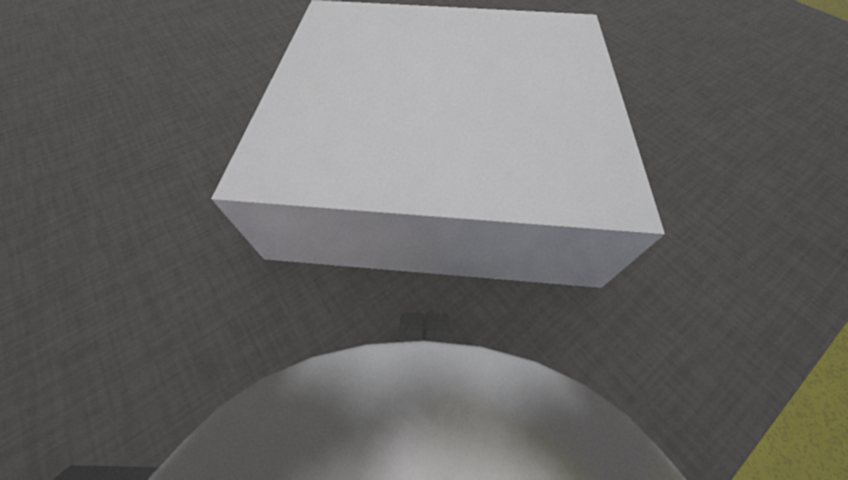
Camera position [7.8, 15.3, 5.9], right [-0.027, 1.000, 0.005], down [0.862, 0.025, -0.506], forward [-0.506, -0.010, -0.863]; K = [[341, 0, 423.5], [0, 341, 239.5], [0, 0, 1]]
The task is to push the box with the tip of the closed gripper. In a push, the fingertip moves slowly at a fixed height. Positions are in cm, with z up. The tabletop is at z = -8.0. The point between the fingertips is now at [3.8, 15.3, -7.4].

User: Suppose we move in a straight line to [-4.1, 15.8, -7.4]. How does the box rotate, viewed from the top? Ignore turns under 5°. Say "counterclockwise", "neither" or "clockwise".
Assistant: neither

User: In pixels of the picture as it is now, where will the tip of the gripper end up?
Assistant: [439, 171]

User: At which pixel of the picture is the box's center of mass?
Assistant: [441, 128]

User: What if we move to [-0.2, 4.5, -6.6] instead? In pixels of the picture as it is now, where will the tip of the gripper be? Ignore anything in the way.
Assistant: [182, 220]
